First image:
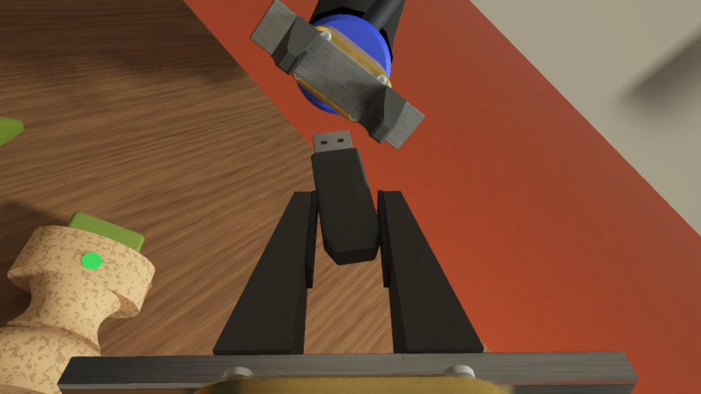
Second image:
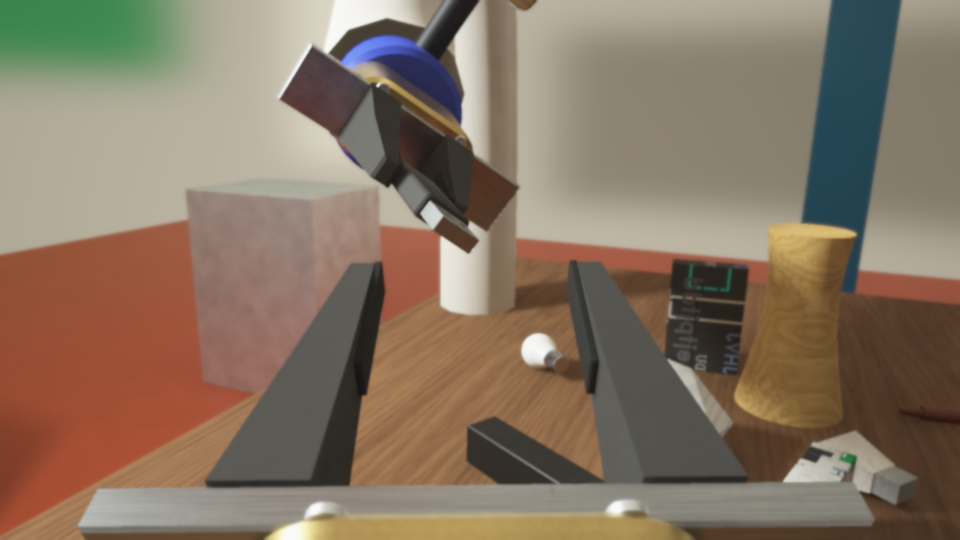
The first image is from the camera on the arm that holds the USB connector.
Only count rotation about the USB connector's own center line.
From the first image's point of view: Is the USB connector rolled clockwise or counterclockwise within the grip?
Counterclockwise
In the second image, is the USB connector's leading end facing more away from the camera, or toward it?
Toward
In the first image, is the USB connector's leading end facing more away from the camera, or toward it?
Away
